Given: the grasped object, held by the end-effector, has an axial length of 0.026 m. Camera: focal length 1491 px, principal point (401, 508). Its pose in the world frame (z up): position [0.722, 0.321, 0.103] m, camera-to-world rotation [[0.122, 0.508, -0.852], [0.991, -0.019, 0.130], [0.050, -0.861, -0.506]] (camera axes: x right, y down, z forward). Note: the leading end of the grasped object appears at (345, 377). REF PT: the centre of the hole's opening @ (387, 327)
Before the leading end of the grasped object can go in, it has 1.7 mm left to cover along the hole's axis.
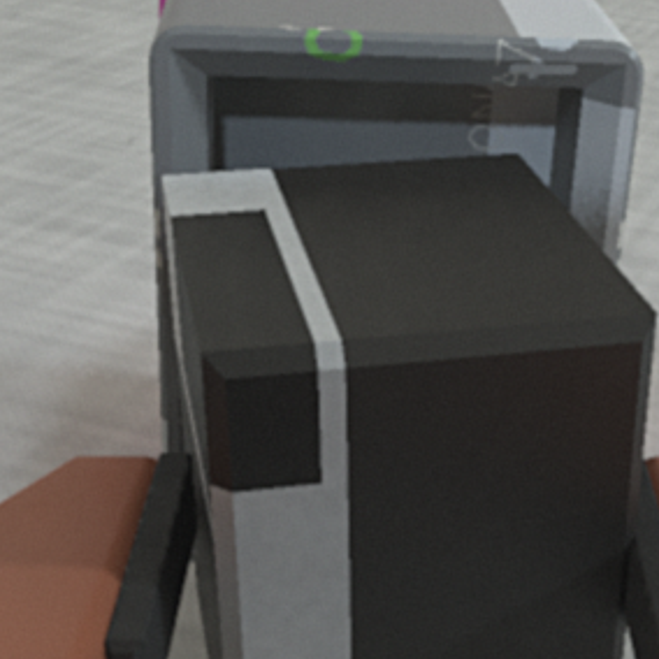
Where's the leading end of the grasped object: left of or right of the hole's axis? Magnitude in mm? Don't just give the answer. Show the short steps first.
Leading end at (345, 377), hole at (387, 327)
Gap along the axis ≈ 1.7 mm
Pushed straight in, it lands at (344, 365)
Its miss has a component of 46.8 px left
Scale that way ≈ 15.49 px/mm
Offset = 46.8 / 15.49 = 3.0 mm
Final answer: left, 3.0 mm
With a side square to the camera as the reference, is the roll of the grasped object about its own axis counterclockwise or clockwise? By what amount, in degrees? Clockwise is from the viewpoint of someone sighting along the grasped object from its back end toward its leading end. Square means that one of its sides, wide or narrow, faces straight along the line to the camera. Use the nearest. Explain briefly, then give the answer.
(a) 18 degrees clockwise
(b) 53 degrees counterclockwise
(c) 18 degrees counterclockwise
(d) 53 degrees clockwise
Across its leading end, its midline runs from (194, 390) to (490, 363)
Square to the camera, that would run from (205, 432) to (485, 321)
So it's rolled about 18° clockwise
Final answer: a
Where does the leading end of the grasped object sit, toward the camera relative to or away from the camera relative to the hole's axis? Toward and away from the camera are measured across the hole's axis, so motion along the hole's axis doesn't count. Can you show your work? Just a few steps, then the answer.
Leading end at (345, 377), hole at (387, 327)
Gap along the axis ≈ 1.7 mm
Pushed straight in, it lands at (344, 365)
Its miss has a component of 34.3 px away from the camera
Scale that way ≈ 14.17 px/mm
Offset = 34.3 / 14.17 = 2.4 mm
Final answer: away
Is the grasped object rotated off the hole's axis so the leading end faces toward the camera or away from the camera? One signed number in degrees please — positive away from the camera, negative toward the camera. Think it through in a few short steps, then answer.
If it were straight, the grasped object would be seen about 26° from end-on
It's seen about 28° from end-on
Its back end leans 28 - 26 = 2° away from the camera, so its leading end points toward the camera
Final answer: -2
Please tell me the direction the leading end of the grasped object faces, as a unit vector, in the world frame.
[-1.00, -0.08, 0.00]
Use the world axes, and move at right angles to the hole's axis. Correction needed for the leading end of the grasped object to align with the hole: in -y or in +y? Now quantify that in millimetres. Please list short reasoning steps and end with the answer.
Move right ≈ 3.0 mm, along [0.06, 0.99, 0.13]
Move away from the camera ≈ -2.4 mm, along [0.01, 0.13, -0.99]
y: 3.0 × 0.99 + -2.4 × 0.13 = 2.7 mm
Final answer: +y, 2.7 mm
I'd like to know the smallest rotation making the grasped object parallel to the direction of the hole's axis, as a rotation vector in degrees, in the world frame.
[0, 0, -8]
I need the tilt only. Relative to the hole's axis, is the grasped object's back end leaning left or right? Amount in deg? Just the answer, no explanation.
right, 8 degrees
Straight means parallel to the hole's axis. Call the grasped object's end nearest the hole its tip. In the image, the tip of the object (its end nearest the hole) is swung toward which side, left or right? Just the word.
left
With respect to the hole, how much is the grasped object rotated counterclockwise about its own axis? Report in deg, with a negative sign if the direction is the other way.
3
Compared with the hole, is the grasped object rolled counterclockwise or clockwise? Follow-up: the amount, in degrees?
counterclockwise, 3 degrees
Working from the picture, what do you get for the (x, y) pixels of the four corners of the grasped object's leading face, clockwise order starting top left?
(178, 185), (498, 164), (484, 537), (208, 567)
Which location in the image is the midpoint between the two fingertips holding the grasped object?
(401, 489)
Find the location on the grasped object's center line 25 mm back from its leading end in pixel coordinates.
(431, 594)
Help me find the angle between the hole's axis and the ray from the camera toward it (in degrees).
24 degrees
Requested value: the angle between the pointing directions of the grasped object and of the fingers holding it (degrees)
12 degrees
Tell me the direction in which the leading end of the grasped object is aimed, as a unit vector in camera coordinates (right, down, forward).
[-0.20, -0.51, 0.84]
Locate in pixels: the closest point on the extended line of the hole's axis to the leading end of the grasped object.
(388, 337)
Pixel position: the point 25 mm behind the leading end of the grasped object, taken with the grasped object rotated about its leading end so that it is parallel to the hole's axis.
(361, 595)
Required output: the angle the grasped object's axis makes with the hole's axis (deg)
8 degrees
